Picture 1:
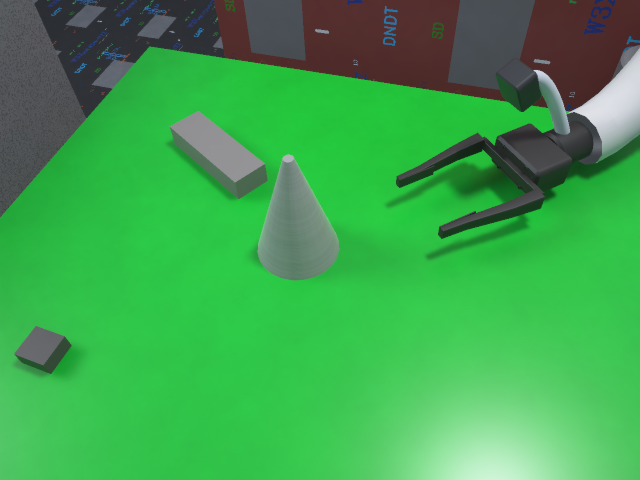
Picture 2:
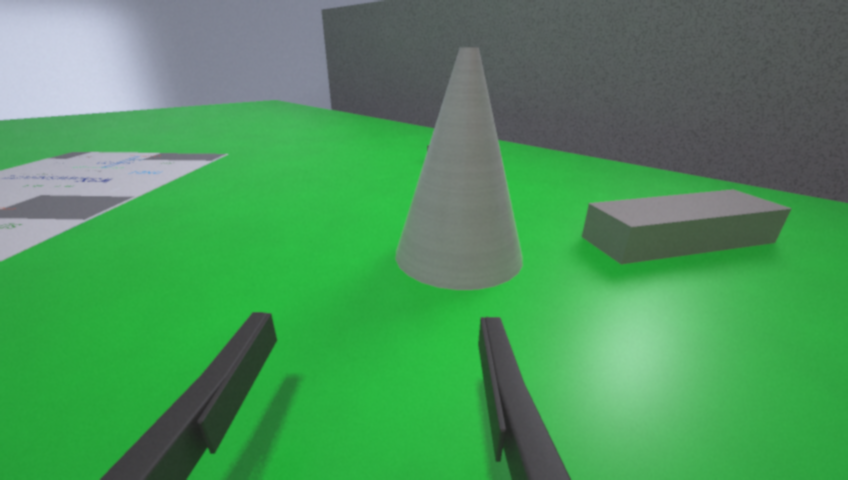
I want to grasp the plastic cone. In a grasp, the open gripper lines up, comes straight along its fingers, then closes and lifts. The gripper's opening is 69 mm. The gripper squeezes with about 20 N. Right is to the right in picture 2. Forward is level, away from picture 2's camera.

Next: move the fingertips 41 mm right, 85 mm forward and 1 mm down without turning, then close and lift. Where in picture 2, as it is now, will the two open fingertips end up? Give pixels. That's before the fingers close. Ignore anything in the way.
(406, 226) and (533, 228)

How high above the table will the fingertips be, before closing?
32 mm

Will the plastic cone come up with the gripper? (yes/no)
no

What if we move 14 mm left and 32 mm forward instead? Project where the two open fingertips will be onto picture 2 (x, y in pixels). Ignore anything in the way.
(269, 275) and (435, 278)

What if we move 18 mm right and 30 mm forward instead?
(344, 279) and (512, 282)

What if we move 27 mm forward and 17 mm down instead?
(304, 315) and (466, 319)

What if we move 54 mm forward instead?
(316, 251) and (463, 253)

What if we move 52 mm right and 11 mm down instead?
(426, 352) and (624, 357)

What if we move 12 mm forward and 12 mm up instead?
(281, 276) and (476, 280)

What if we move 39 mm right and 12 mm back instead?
(387, 353) and (613, 358)
